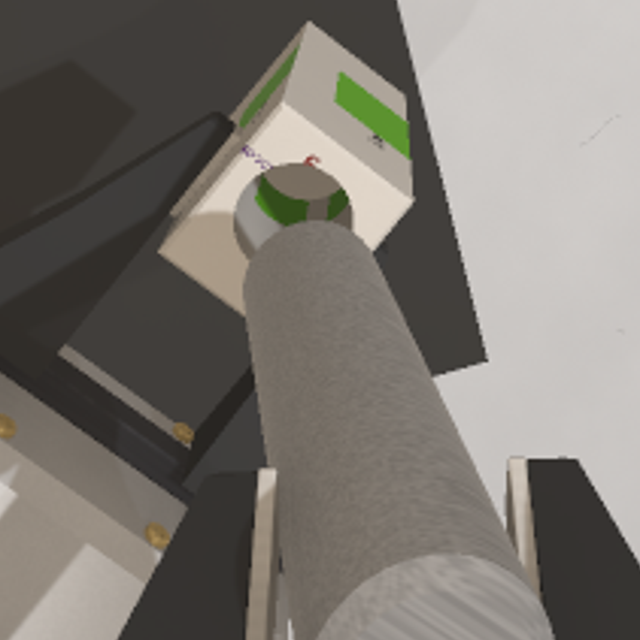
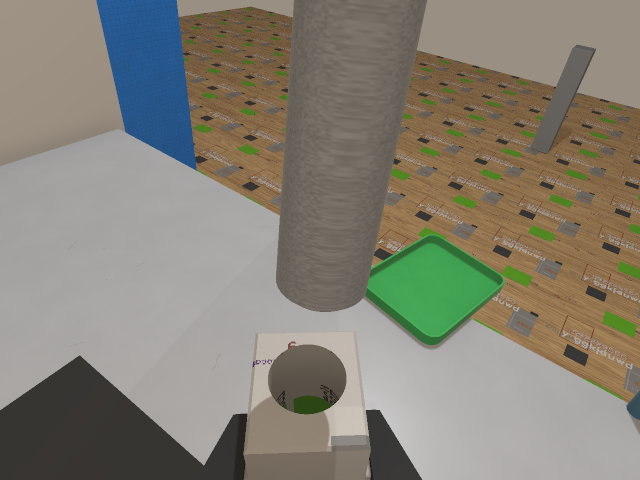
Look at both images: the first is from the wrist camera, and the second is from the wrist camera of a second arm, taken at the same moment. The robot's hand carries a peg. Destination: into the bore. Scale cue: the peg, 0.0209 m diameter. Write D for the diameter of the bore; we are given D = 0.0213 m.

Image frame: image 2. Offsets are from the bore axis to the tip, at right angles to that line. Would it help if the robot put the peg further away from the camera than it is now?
No

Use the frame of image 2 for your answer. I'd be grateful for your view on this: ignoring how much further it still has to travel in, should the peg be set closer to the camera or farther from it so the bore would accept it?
closer

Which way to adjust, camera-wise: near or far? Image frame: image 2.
Near.

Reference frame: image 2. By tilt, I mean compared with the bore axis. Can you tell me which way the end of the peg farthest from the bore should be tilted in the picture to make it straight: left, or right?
Left

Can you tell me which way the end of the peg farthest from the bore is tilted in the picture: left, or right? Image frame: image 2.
Right

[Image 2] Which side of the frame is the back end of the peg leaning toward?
Right

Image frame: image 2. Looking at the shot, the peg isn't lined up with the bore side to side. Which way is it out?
Right

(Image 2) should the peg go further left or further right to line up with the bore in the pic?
further left

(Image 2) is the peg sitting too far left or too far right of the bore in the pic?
too far right

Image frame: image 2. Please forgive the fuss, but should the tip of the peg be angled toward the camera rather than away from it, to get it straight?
No

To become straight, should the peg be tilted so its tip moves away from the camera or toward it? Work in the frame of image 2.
It should be tilted so its tip moves away from the camera.

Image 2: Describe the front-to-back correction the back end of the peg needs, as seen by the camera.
Leaning toward the camera
